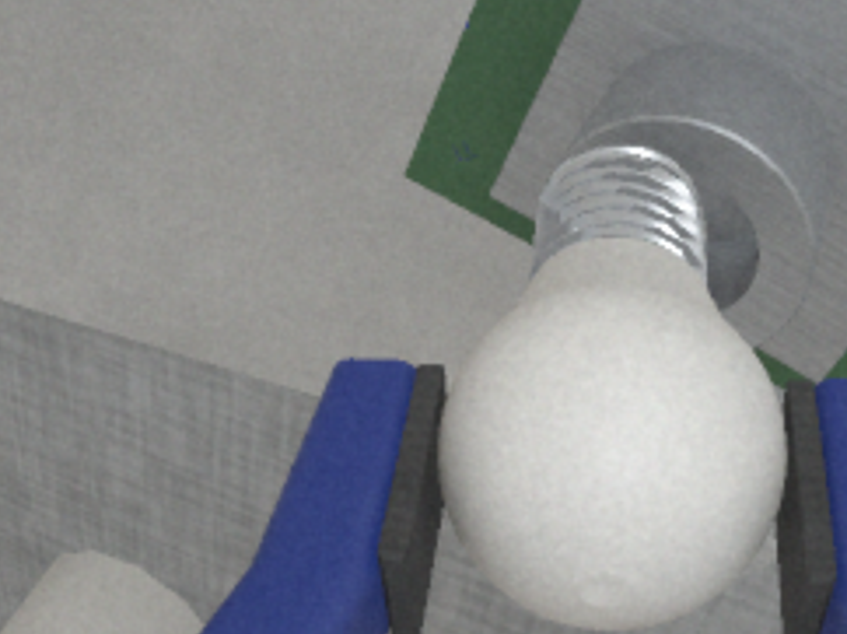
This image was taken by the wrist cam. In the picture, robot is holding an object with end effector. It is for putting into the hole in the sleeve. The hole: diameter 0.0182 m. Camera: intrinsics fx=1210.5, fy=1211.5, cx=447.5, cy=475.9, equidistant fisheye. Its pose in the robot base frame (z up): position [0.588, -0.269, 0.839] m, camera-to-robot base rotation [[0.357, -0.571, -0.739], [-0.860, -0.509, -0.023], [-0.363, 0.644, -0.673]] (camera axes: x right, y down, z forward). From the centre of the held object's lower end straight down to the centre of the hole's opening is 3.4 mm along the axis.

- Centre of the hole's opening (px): (673, 246)
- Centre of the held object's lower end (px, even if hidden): (621, 211)
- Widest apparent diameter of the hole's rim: 173 px
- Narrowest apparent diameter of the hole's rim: 143 px
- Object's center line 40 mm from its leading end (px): (610, 502)
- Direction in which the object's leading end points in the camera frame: [0.13, -0.72, 0.69]
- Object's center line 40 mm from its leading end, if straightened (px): (485, 464)
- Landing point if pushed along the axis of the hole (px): (629, 195)
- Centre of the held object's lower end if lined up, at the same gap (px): (666, 262)
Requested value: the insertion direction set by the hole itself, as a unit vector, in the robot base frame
[0.00, 0.00, -1.00]
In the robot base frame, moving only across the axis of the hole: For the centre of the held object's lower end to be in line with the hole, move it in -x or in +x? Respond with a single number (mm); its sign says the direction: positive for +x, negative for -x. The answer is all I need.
-2.5
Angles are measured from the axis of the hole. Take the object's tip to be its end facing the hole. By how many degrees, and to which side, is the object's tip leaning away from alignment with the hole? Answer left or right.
14 degrees, left
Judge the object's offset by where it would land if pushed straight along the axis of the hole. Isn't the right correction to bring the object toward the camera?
No
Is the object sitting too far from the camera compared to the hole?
No
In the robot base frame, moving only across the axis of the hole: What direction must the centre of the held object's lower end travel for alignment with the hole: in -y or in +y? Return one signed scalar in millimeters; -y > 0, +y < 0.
6.8
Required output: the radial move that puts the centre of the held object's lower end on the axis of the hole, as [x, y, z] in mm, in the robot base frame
[-2.5, -6.8, 0.0]
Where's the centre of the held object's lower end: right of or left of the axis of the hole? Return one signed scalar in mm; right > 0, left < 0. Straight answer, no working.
-6.4
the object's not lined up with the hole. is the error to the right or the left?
to the left
